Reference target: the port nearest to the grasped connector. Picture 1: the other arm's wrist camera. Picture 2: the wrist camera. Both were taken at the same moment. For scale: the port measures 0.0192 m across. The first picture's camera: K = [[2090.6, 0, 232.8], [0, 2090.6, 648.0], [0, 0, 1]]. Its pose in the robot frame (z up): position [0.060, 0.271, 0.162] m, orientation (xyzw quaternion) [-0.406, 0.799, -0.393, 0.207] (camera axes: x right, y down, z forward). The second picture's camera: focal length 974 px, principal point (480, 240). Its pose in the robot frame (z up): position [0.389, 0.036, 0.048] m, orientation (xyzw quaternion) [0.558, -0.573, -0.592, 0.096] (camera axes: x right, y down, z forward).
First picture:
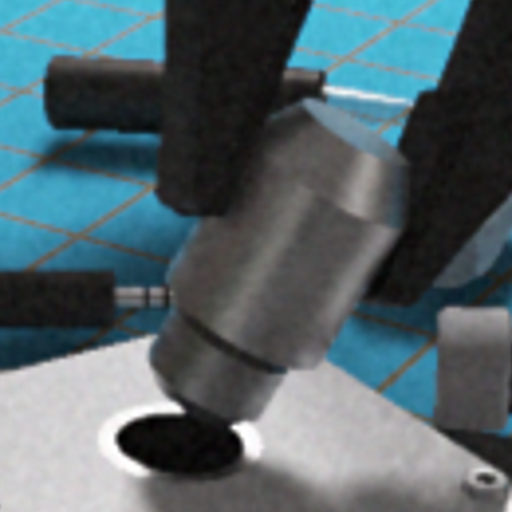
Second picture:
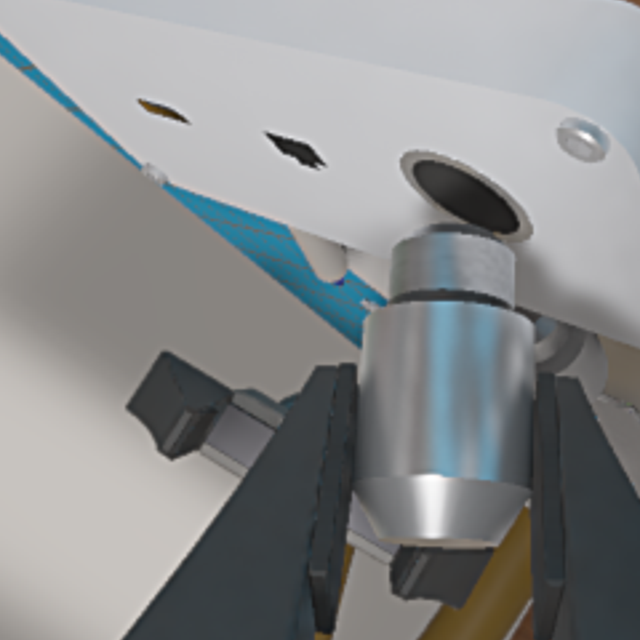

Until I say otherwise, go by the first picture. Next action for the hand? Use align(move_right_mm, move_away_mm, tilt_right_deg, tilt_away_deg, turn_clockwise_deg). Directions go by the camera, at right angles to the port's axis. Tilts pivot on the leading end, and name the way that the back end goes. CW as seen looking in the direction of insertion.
align(-1.8, -0.3, -26, -6, 0)

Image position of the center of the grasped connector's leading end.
(194, 399)

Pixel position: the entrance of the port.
(179, 442)

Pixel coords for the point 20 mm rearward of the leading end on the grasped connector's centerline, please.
(264, 283)

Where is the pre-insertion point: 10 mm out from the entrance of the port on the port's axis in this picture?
(183, 380)

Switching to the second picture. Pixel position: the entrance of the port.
(465, 198)

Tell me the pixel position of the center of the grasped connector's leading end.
(454, 239)

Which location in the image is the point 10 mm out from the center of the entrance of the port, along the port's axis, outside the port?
(433, 250)

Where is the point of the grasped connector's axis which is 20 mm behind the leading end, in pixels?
(447, 367)

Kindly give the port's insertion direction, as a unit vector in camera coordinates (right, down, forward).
[0.48, -0.81, 0.33]

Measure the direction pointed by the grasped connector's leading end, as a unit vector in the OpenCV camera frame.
[0.04, -0.93, 0.37]

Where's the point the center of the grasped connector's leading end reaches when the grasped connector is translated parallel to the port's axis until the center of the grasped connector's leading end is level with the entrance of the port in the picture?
(475, 203)

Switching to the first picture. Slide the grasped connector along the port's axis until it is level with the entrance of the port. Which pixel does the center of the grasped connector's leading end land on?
(192, 441)

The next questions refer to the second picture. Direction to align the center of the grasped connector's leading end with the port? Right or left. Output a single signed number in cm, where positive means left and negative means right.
+0.2
